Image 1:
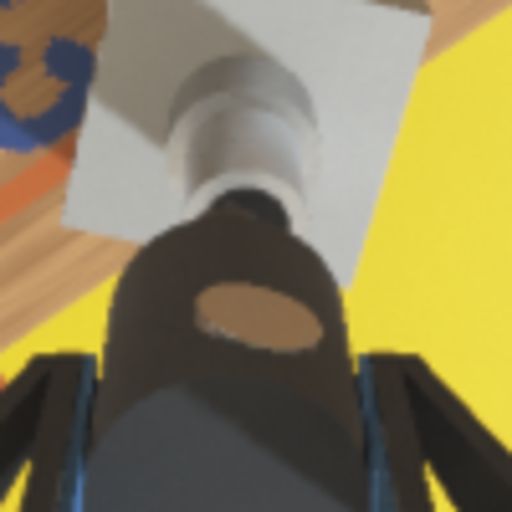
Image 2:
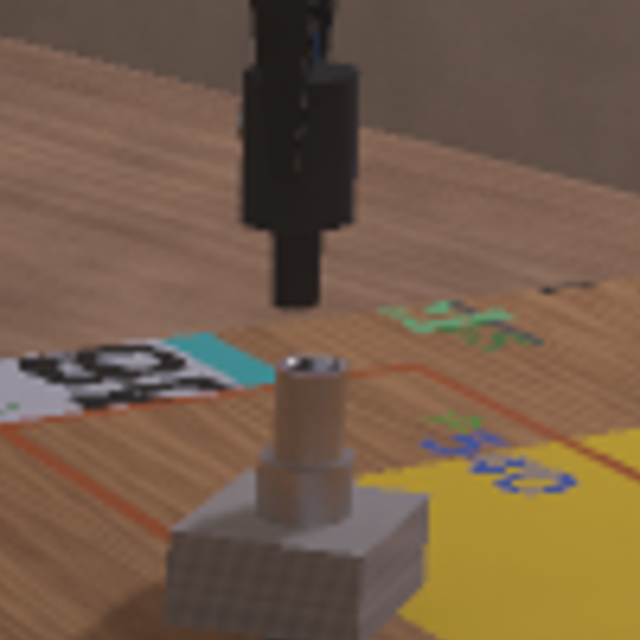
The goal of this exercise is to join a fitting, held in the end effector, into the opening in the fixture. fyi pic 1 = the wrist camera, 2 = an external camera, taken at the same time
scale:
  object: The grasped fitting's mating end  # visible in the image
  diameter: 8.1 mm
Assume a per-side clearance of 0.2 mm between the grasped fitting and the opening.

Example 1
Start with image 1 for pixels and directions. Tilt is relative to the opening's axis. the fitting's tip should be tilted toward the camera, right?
yes
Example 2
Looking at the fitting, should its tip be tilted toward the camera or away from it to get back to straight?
toward
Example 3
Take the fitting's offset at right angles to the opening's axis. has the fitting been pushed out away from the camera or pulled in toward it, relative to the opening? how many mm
pulled in toward the camera, 4 mm
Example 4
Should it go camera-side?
No.
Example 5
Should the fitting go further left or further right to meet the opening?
right
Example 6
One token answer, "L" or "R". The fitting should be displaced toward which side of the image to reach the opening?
R
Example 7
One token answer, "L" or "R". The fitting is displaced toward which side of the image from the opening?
L
